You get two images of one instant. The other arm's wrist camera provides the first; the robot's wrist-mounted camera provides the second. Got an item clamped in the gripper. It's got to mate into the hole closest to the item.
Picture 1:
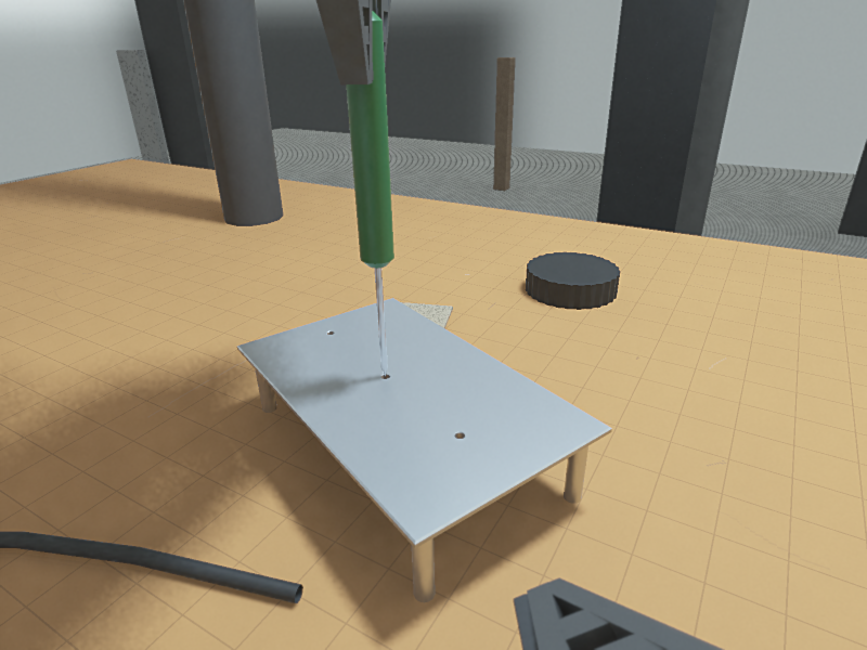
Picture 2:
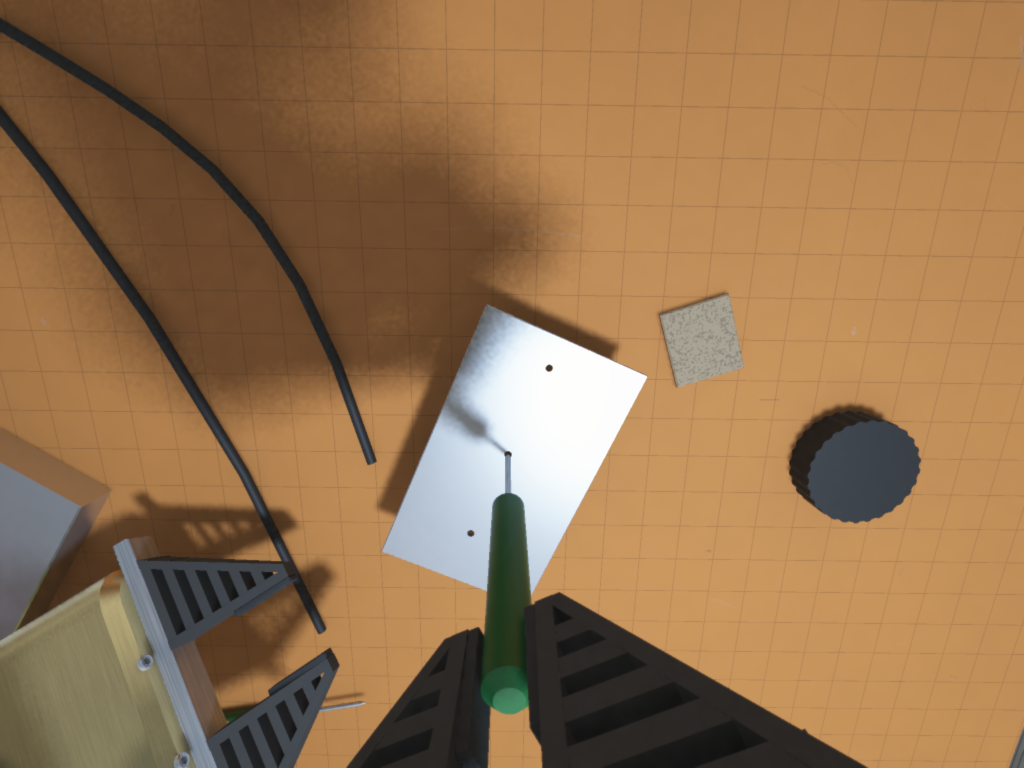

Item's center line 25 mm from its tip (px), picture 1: (380, 300)
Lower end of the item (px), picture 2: (507, 454)
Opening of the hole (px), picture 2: (508, 454)
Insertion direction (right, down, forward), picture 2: [0.00, -0.23, 0.97]
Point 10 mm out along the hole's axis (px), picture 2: (508, 466)
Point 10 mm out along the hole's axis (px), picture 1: (383, 347)
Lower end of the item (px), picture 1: (385, 376)
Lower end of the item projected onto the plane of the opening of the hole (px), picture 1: (385, 376)
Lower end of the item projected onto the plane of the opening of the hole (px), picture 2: (507, 454)
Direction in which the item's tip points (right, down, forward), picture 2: [0.00, -0.23, 0.97]
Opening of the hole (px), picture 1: (385, 376)
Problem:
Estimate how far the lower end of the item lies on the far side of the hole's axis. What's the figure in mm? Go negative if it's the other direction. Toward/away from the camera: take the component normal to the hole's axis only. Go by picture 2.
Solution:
-0.1
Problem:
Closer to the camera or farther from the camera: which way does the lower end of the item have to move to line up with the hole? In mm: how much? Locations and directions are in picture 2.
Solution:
0.1 mm farther
